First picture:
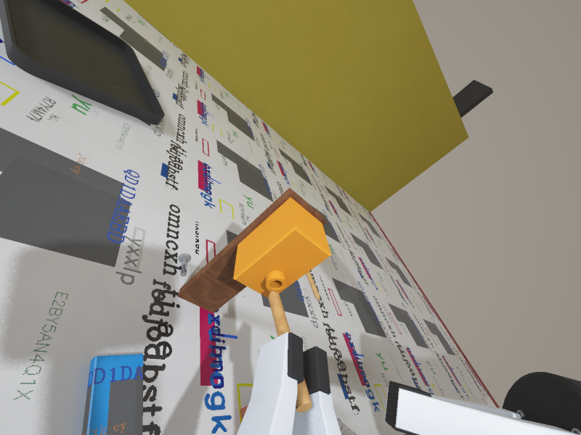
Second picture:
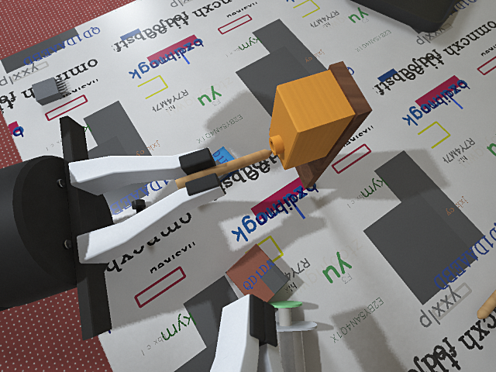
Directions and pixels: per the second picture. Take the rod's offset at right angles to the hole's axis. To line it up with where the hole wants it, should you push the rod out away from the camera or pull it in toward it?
Pull in

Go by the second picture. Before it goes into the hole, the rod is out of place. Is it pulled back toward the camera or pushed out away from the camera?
Pushed out

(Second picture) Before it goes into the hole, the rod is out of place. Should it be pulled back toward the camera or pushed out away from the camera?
Pulled back

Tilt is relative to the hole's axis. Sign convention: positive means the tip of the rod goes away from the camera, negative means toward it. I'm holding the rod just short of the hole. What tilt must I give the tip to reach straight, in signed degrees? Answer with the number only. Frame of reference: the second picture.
-11

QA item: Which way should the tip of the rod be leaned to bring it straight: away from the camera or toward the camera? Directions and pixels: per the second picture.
The tip should be leaned 11° toward the camera.

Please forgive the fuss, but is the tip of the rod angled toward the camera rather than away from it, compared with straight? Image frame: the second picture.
No

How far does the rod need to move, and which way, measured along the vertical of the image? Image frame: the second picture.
3 mm toward the top
